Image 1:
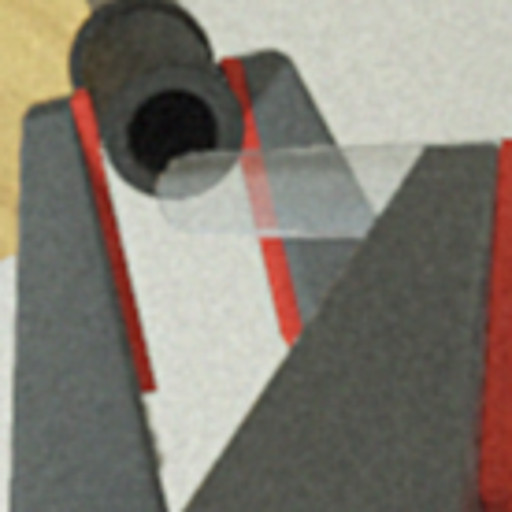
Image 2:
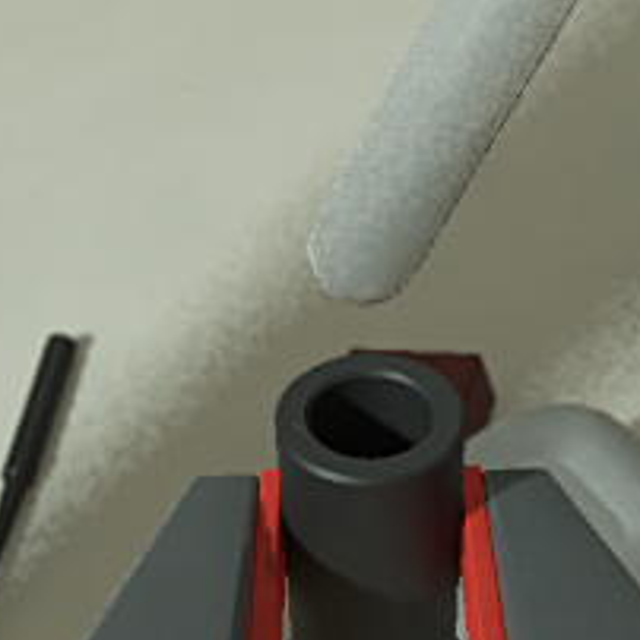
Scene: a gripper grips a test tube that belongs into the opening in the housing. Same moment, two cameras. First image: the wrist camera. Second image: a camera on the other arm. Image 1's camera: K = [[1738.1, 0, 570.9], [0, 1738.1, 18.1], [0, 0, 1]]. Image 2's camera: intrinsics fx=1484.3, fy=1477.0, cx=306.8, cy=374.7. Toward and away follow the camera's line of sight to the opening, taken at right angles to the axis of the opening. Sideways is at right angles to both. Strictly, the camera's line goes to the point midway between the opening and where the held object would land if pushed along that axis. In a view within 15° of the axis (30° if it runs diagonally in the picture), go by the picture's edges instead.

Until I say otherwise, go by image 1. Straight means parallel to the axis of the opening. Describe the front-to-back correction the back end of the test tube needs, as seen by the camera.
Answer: Leaning away from the camera

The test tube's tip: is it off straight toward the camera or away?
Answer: Away, by 3°.
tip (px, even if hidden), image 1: [177, 194]
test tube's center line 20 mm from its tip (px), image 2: [469, 65]
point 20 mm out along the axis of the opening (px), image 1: [198, 180]

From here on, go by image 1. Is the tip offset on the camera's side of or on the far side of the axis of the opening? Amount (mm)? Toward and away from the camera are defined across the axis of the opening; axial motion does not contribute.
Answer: far side, 2 mm

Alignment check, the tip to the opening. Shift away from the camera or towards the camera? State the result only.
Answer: towards
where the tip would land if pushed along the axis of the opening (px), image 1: [161, 158]

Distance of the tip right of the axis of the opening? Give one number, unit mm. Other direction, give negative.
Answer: -3

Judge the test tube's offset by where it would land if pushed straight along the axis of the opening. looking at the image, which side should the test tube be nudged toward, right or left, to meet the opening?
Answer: right
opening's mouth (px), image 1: [175, 133]
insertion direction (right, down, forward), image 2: [0.04, 0.74, 0.67]
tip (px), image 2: [340, 291]

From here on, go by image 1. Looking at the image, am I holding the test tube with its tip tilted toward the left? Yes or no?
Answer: Yes

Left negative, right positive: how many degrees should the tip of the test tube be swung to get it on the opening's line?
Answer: 29°
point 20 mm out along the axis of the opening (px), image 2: [367, 218]
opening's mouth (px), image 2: [370, 412]
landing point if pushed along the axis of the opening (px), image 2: [345, 433]
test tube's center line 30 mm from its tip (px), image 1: [351, 190]
